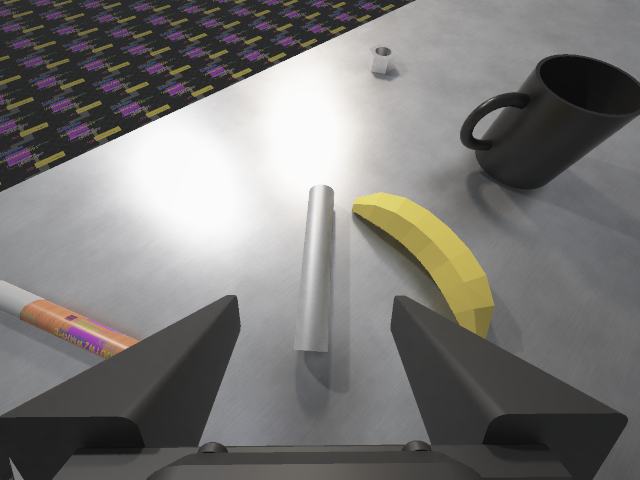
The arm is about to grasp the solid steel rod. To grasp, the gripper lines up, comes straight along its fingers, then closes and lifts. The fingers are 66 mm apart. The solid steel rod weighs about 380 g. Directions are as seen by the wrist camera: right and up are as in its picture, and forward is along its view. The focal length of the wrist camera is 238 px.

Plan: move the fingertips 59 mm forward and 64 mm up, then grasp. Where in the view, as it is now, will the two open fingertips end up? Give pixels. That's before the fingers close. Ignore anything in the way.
(268, 191) and (365, 192)

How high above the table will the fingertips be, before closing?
50 mm

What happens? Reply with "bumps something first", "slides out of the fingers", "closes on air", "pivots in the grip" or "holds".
closes on air
